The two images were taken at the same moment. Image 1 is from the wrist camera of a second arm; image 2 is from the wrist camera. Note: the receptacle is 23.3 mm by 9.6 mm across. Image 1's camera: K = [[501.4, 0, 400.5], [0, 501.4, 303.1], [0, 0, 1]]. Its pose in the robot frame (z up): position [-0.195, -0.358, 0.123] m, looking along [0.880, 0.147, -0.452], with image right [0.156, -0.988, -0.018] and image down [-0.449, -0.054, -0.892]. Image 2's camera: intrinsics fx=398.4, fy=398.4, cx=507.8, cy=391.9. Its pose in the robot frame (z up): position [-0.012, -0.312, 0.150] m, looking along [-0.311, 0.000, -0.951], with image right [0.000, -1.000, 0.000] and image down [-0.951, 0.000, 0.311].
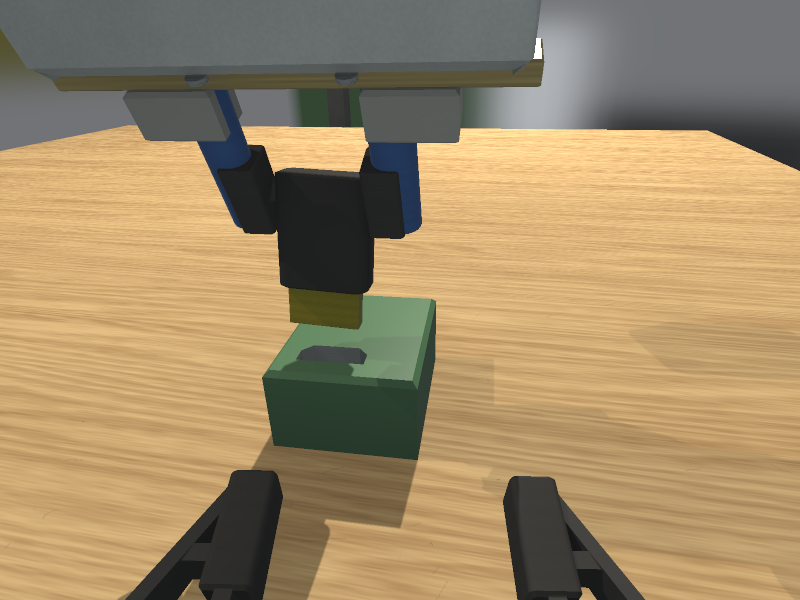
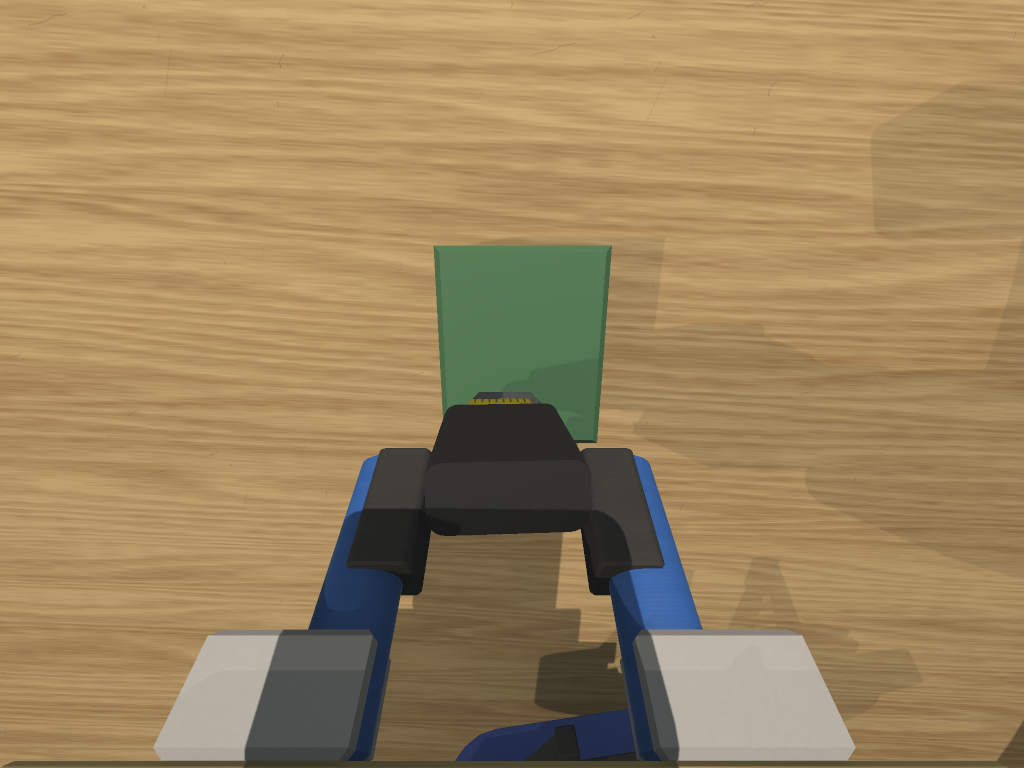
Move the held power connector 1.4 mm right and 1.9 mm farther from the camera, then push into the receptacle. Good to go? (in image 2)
Not yet. Tilt the held power connector's back end 3° left and 4° farther from the camera, pivoting on its tip. Then make that move, and push it straight in.
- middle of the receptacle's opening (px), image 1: (333, 354)
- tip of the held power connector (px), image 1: (328, 320)
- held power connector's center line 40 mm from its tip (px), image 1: (326, 200)
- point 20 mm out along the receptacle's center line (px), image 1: (328, 301)
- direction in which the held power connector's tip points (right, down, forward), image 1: [-0.04, 0.92, 0.40]
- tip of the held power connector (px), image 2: (499, 414)
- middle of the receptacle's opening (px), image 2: (504, 406)
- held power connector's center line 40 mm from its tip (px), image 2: (506, 477)
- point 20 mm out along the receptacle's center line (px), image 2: (504, 431)
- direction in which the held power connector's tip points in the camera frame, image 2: [-0.05, -0.25, 0.97]
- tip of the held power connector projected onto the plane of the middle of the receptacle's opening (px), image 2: (500, 400)
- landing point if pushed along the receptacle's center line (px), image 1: (331, 350)
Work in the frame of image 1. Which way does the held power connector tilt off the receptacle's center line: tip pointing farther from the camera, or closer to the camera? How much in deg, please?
closer, 3°
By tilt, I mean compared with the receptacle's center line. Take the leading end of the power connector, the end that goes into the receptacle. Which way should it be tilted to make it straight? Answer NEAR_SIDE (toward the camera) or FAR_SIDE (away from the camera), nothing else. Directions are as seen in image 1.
FAR_SIDE
